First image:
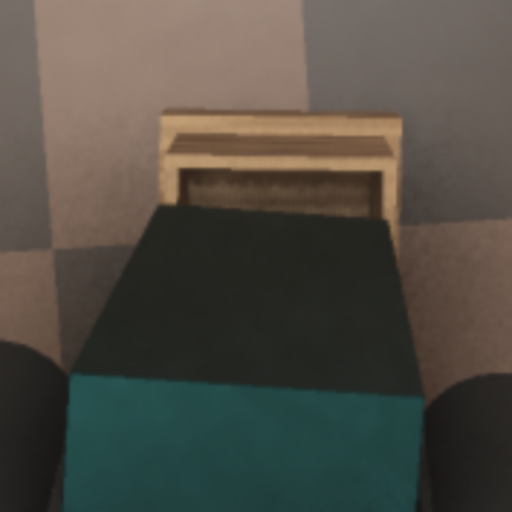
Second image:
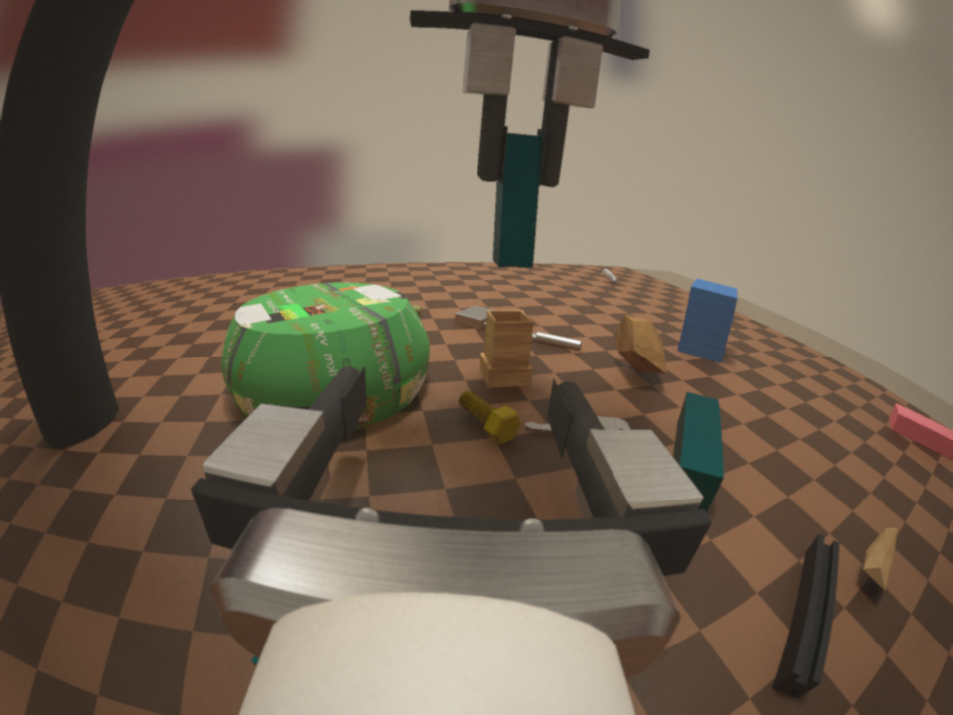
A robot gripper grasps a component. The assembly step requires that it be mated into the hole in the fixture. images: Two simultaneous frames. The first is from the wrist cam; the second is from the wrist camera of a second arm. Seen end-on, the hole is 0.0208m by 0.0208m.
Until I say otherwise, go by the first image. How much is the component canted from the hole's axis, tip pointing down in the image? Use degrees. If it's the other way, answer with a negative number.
-1

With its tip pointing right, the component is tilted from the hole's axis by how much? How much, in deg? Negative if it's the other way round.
+1

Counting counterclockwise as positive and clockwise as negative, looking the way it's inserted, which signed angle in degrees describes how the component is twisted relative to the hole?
-3°

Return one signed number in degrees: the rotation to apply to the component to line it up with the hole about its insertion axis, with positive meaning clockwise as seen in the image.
-3
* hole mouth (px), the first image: (279, 271)
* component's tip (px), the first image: (265, 324)
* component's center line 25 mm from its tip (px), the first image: (258, 381)
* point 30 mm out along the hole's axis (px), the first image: (278, 315)
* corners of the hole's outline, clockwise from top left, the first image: (177, 167), (383, 170), (379, 373), (175, 371)
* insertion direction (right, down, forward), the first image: [-0.03, -0.09, 1.00]
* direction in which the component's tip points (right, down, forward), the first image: [-0.02, -0.12, 0.99]
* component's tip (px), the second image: (512, 264)
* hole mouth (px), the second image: (509, 315)
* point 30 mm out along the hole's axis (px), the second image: (513, 267)
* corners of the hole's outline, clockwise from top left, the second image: (489, 310), (521, 310), (531, 321), (497, 321)
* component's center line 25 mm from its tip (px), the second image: (515, 222)
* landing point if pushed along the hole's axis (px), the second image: (508, 316)
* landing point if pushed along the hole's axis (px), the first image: (267, 275)

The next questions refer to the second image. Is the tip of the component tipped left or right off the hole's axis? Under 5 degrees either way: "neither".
neither
